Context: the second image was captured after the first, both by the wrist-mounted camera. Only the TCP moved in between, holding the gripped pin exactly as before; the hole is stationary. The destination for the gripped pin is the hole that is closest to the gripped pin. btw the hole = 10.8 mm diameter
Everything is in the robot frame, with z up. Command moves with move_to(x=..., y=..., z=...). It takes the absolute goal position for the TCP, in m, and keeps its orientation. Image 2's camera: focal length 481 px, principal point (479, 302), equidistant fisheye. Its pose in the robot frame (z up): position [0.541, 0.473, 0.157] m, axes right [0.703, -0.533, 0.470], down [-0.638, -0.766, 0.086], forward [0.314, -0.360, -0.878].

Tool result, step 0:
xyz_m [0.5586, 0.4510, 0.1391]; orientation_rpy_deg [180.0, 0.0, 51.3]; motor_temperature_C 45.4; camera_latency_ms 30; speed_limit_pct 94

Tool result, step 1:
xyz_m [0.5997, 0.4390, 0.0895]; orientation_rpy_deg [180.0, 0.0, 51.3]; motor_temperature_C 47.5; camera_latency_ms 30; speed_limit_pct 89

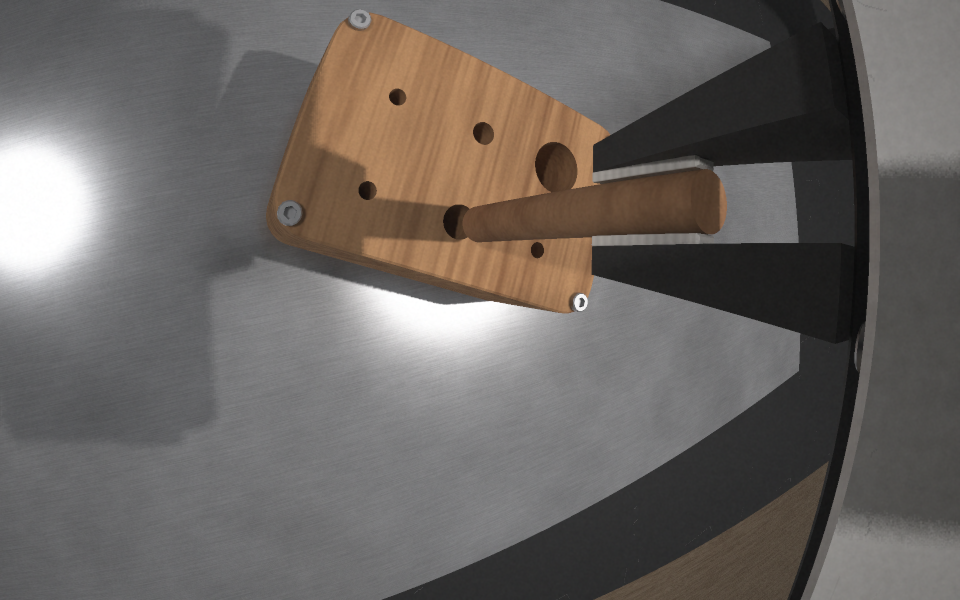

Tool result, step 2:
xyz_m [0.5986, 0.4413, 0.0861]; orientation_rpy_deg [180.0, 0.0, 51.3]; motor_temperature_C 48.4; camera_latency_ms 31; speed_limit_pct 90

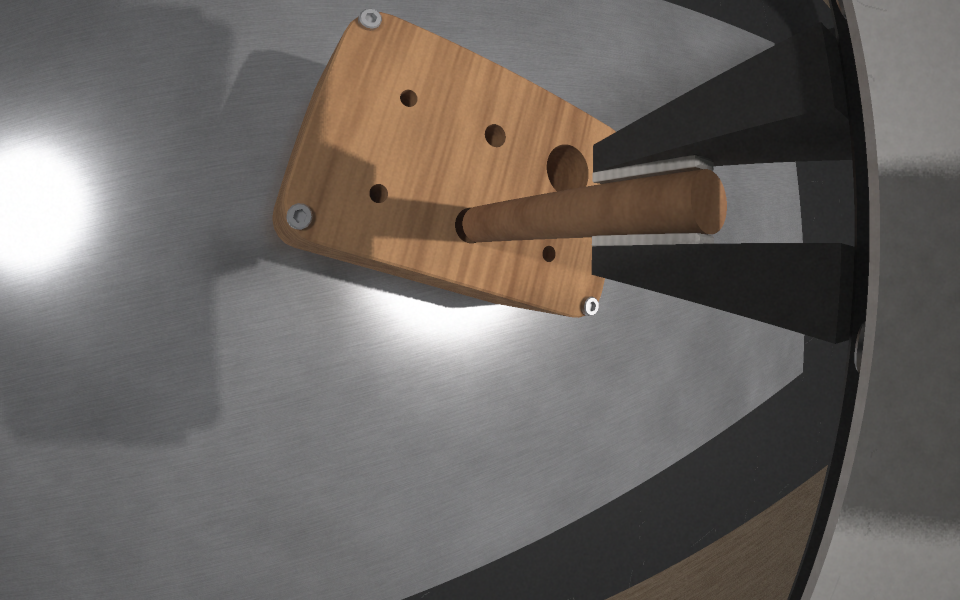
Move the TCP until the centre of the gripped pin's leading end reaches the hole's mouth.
move_to(x=0.5986, y=0.4412, z=0.0813)
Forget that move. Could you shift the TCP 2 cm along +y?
move_to(x=0.5986, y=0.4613, z=0.0861)
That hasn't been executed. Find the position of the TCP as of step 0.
[0.5586, 0.4510, 0.1391]
